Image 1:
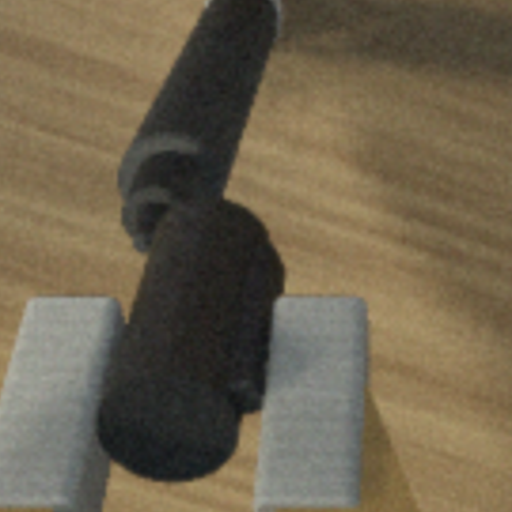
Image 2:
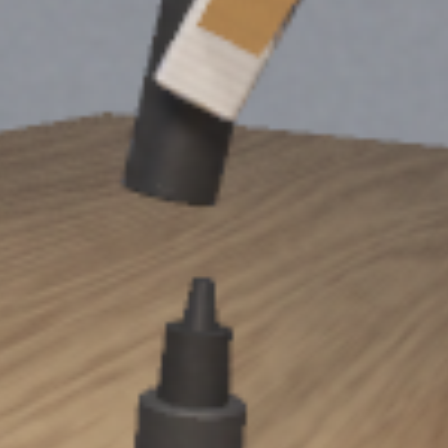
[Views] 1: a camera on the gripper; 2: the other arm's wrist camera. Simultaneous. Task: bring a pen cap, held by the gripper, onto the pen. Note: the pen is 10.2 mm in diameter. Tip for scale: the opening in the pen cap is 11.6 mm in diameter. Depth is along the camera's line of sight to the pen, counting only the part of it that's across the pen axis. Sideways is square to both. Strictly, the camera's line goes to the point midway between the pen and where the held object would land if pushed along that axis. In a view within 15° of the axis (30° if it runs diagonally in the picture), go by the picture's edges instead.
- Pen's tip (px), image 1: (144, 243)
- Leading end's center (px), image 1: (213, 244)
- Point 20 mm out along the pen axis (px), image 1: (105, 332)
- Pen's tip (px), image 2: (203, 279)
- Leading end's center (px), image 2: (168, 194)
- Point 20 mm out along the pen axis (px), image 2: (216, 134)
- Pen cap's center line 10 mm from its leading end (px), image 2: (183, 126)
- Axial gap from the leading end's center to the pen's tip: 0.99 cm
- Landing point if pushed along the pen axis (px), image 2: (162, 262)
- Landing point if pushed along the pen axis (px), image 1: (225, 205)

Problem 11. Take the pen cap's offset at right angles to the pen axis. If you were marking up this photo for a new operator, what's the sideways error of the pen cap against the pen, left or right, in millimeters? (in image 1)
Right, 7.9 mm

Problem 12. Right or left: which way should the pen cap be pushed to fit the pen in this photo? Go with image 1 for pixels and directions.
It should be pushed to the left.

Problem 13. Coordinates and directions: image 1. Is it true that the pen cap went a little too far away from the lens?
No

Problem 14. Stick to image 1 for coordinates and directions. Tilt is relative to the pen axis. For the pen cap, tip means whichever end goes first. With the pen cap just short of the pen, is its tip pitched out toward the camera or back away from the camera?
Out toward the camera

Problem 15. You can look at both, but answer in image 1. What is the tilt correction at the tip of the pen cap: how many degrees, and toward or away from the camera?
7° away from the camera
